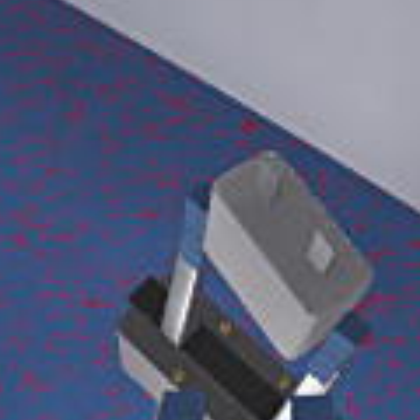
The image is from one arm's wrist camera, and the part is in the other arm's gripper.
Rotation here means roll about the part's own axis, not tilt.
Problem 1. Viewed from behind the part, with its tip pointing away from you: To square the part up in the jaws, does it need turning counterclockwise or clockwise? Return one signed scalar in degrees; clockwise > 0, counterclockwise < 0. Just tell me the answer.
+11.7
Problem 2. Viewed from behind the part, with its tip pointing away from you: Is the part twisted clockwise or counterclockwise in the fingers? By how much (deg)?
counterclockwise, 11.7 deg
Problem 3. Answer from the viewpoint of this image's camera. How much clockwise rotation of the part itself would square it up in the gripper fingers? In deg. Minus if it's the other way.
-11.7
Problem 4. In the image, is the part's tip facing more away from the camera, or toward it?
toward
